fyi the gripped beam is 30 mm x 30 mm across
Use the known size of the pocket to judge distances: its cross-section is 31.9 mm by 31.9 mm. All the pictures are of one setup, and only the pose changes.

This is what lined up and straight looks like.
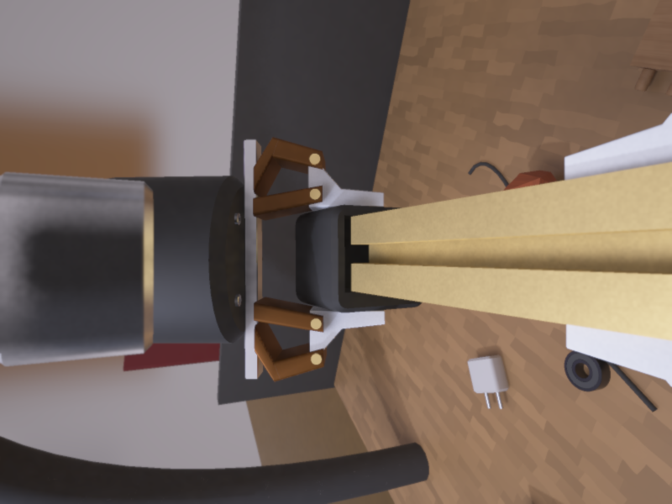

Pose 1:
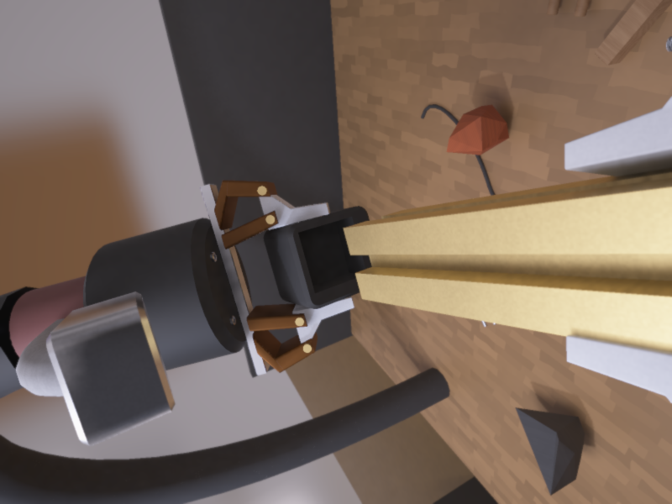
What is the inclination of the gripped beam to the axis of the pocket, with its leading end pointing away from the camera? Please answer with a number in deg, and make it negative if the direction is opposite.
0
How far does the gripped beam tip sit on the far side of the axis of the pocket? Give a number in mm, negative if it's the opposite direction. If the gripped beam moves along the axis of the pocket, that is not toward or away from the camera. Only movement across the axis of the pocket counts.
0
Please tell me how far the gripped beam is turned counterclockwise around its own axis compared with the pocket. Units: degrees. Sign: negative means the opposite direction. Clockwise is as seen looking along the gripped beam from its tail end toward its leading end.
0
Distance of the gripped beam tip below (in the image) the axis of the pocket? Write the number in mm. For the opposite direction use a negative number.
0

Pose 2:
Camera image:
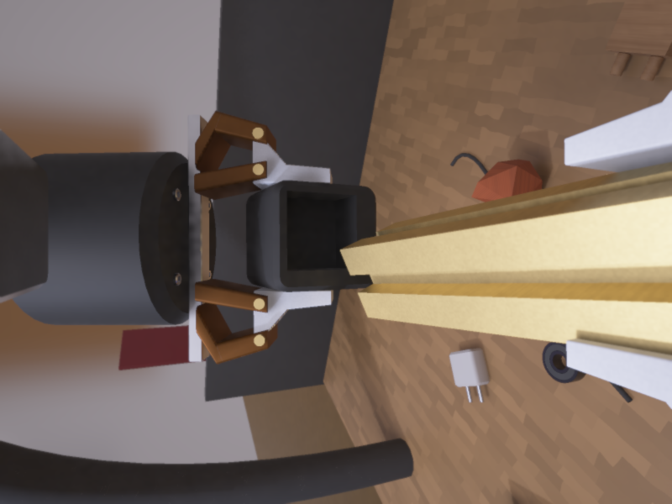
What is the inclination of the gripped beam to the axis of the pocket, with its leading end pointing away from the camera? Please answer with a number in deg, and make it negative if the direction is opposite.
0
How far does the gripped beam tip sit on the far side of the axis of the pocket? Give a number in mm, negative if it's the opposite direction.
23
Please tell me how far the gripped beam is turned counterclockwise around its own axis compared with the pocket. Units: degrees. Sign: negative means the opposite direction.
23
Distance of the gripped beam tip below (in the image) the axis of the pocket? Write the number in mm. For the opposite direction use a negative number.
16

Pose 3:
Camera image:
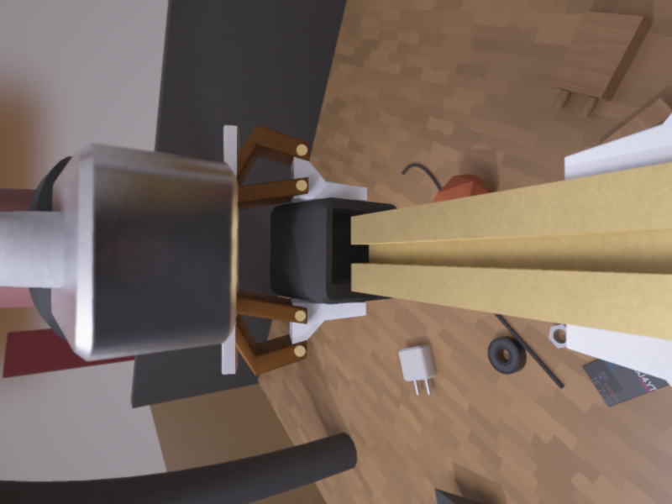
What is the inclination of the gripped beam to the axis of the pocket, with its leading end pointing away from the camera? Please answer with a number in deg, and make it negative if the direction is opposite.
12
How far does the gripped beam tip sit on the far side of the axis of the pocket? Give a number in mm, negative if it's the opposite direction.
2
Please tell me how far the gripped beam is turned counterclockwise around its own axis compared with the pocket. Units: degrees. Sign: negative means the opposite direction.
0
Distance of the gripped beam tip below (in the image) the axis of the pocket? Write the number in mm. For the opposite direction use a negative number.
3

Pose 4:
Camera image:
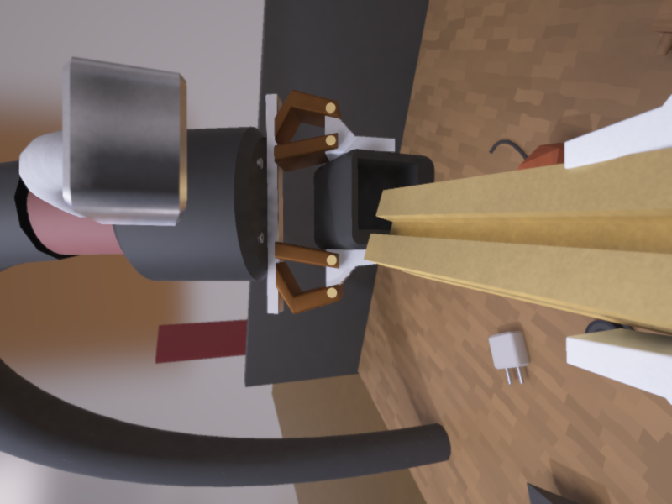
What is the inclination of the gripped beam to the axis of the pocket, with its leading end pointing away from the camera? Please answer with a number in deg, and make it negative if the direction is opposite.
4
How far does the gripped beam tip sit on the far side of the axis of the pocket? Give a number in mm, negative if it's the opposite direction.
-4
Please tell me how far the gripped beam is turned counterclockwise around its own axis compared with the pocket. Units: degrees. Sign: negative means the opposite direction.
-16
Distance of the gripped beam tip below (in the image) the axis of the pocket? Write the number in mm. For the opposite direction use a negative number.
18

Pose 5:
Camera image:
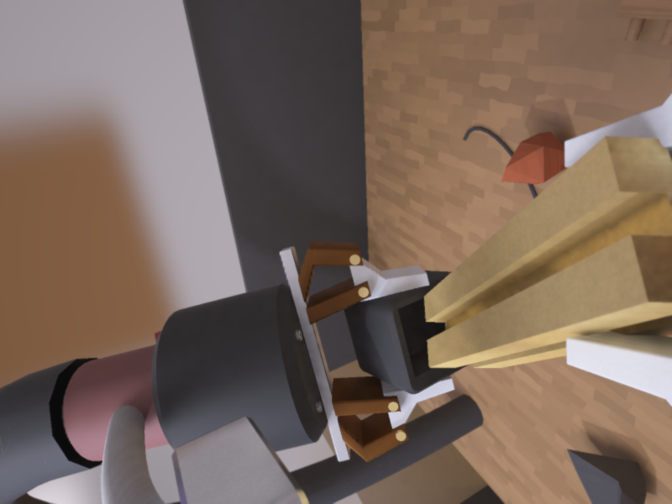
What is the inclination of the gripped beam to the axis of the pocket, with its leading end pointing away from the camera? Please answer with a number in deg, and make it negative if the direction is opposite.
26
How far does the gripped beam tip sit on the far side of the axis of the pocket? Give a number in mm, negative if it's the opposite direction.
3
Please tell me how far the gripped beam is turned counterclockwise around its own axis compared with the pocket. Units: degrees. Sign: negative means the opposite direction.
-22
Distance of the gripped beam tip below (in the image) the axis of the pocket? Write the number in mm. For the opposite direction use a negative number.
-2

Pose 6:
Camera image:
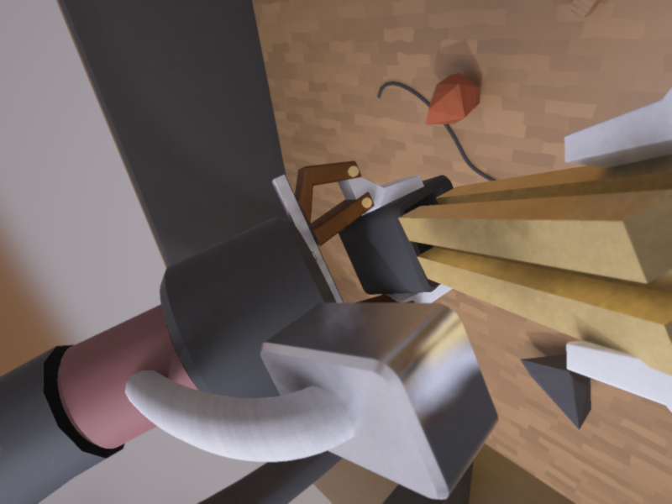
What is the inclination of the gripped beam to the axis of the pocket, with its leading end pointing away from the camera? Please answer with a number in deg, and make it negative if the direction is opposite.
32
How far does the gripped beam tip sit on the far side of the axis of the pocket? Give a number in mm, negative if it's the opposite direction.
-9
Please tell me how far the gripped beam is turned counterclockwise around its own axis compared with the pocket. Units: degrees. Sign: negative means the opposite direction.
2
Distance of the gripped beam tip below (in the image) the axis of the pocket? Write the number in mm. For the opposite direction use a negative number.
2

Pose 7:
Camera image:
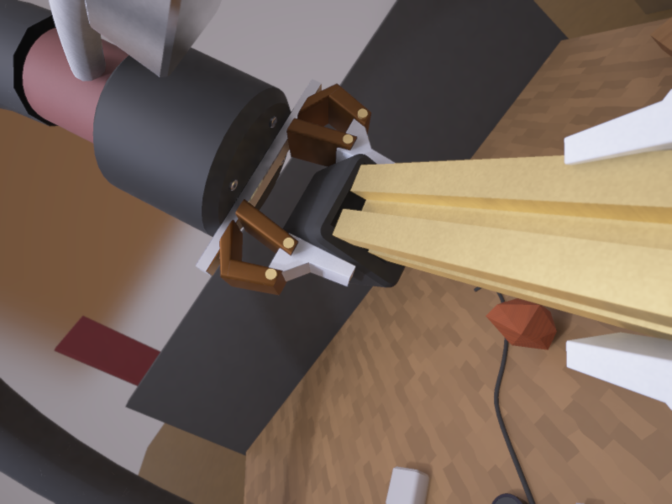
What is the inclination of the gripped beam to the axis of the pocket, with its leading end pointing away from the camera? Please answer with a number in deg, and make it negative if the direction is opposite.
-1
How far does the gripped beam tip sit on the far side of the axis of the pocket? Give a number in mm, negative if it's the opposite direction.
-6
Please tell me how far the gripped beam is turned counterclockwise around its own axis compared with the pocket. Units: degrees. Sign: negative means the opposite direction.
10
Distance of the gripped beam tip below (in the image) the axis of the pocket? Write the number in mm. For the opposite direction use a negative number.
0
